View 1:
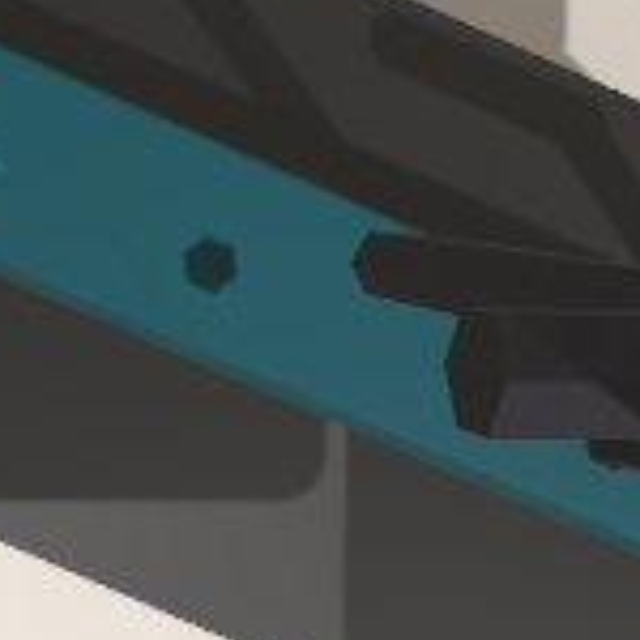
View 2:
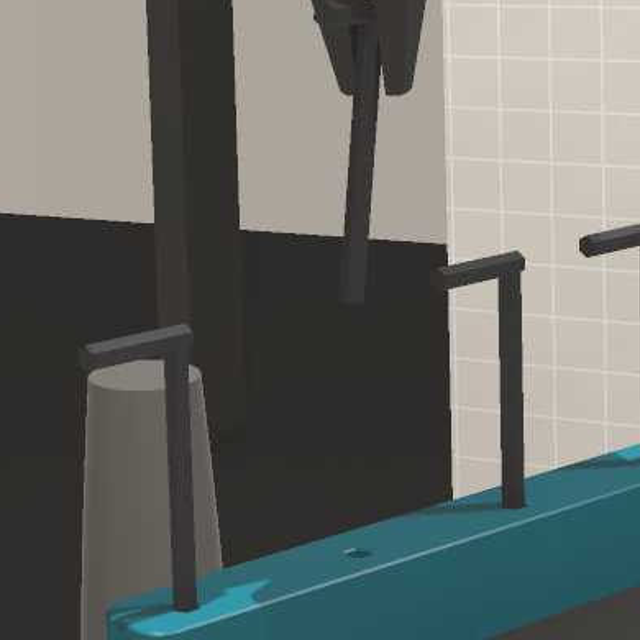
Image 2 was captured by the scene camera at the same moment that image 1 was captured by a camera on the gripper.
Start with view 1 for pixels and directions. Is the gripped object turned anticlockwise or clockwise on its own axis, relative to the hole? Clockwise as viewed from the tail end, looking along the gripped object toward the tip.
anticlockwise
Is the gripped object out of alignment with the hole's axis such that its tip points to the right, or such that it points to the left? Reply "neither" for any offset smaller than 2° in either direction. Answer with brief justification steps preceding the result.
Tip at (383, 262)
30 mm back along its center line: (585, 300)
If it were straight, that would be at (551, 262)
The difference has a component of 34.6 px to the right
At about 16.94 px/mm, that's 34.6 / 16.94 = 2.0 mm
Its tail end leans asin(2.0 / 30) = 4° that way, so its tip points to the left
Answer: left
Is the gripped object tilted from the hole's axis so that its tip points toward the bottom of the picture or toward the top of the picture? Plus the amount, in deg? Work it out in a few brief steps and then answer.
Tip at (383, 262)
30 mm back along its center line: (585, 300)
If it were straight, that would be at (551, 262)
The difference has a component of 37.9 px toward the bottom of the picture
At about 17.23 px/mm, that's 37.9 / 17.23 = 2.2 mm
Its tail end leans asin(2.2 / 30) = 4° that way, so its tip points toward the top of the picture
Answer: 4° up
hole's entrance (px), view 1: (210, 263)
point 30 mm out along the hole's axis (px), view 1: (287, 263)
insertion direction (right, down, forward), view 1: [-0.04, 0.00, 1.00]
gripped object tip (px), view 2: (351, 301)
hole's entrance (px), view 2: (358, 553)
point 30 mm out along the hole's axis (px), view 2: (354, 420)
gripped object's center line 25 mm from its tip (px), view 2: (359, 187)
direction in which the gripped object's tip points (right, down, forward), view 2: [-0.06, 0.99, 0.11]
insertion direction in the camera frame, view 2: [0.04, 0.99, 0.13]
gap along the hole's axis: 56.5 mm
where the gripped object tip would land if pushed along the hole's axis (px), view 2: (358, 553)
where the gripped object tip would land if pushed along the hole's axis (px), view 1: (210, 263)
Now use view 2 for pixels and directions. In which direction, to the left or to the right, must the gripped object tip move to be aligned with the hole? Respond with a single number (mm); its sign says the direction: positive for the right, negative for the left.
0.1
